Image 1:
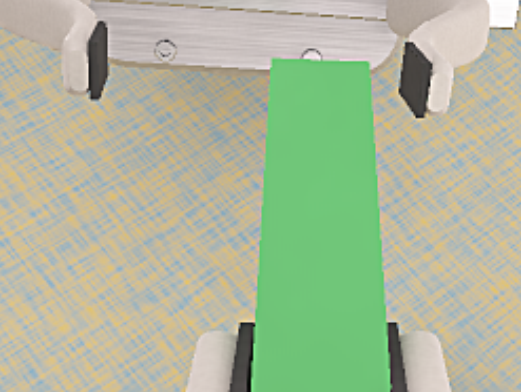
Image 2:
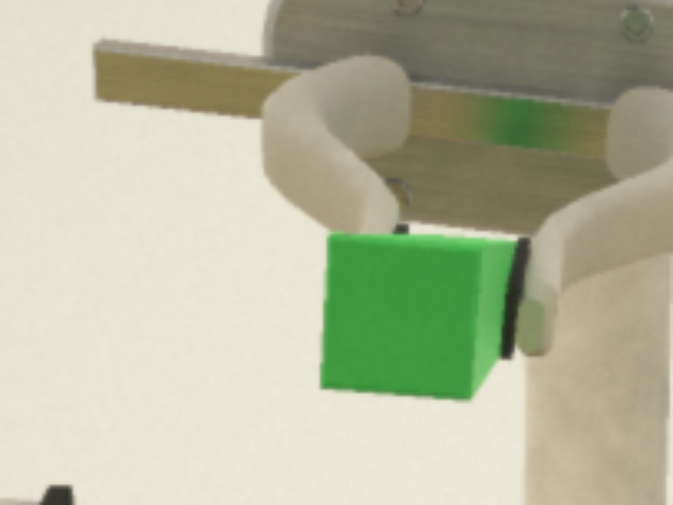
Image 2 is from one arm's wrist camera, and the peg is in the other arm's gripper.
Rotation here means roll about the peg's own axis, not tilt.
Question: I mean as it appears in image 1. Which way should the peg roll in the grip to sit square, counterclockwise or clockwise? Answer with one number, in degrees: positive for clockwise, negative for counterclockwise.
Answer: -2
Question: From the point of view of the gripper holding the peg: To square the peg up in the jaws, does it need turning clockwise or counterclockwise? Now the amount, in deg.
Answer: counterclockwise, 2°
